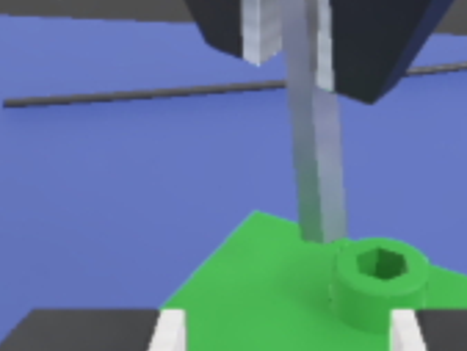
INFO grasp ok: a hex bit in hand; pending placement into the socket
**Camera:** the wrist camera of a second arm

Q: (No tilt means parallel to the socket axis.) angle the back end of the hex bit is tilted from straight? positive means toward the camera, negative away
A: -4°

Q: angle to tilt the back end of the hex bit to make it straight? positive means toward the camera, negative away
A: +4°

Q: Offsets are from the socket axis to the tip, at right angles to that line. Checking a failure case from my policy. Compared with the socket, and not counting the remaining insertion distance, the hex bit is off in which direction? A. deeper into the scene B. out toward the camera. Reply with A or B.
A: A

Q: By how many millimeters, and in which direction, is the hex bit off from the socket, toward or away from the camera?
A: 1.7 mm away from the camera

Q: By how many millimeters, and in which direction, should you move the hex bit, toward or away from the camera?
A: 1.7 mm toward the camera

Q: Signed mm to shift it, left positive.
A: -7.8 mm

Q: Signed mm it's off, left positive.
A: 7.8 mm

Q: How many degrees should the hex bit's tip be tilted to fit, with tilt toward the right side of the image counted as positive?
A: -8°

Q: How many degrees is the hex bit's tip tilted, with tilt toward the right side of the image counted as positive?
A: 8°

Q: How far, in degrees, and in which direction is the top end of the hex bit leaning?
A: 8° to the left
